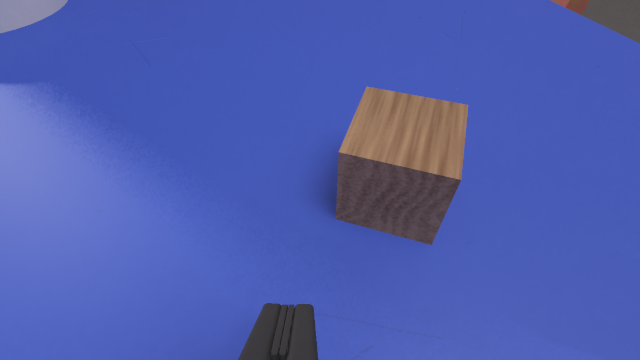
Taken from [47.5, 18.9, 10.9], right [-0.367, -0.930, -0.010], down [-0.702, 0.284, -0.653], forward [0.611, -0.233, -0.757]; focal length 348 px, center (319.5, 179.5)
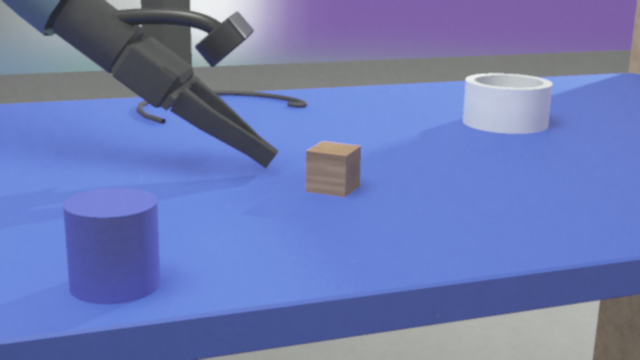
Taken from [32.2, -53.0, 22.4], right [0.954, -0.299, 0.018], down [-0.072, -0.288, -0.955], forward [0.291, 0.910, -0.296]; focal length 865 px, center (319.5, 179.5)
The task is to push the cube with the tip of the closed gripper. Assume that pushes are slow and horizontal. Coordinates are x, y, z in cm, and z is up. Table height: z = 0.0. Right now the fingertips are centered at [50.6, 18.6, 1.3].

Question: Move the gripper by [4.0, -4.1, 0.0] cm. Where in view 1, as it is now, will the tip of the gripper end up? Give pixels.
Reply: [362, 182]

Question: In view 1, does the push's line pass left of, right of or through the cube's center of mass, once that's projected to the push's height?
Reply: Left of it

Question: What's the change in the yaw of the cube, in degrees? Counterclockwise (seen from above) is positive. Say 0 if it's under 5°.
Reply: -16

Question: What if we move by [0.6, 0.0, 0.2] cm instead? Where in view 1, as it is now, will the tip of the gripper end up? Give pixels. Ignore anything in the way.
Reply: [281, 307]
